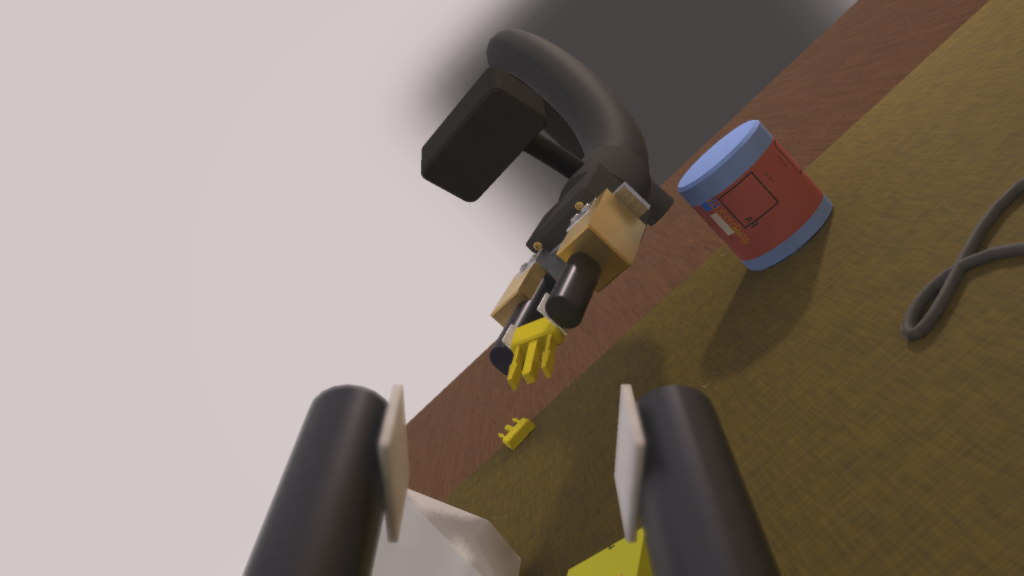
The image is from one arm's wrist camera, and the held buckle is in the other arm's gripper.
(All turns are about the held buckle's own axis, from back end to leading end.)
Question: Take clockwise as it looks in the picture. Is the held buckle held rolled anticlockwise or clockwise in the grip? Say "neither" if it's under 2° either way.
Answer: Clockwise
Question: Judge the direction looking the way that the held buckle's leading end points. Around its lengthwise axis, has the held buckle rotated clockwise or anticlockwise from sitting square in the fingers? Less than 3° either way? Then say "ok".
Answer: Anticlockwise
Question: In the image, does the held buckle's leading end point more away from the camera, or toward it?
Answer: Toward
